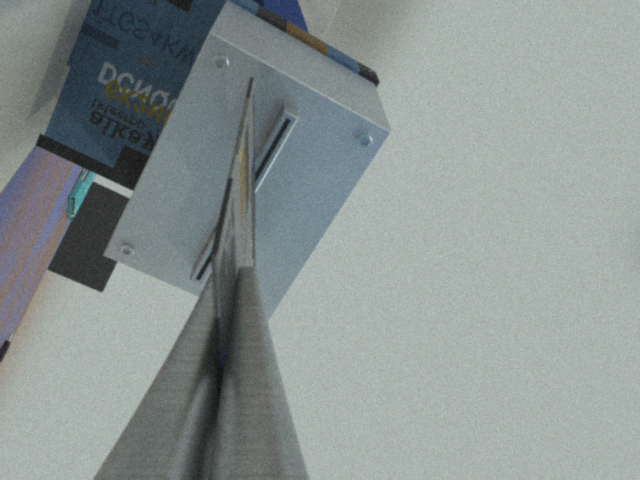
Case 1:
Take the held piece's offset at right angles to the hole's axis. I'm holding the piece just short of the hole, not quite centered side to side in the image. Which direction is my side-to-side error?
Rightward.

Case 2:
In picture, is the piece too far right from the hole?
Yes

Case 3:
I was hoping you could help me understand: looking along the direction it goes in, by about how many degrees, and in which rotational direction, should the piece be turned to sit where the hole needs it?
28° clockwise

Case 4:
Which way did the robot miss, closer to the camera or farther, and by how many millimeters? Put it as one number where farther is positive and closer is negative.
-8 mm

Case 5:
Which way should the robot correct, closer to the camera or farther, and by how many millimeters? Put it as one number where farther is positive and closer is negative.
+8 mm
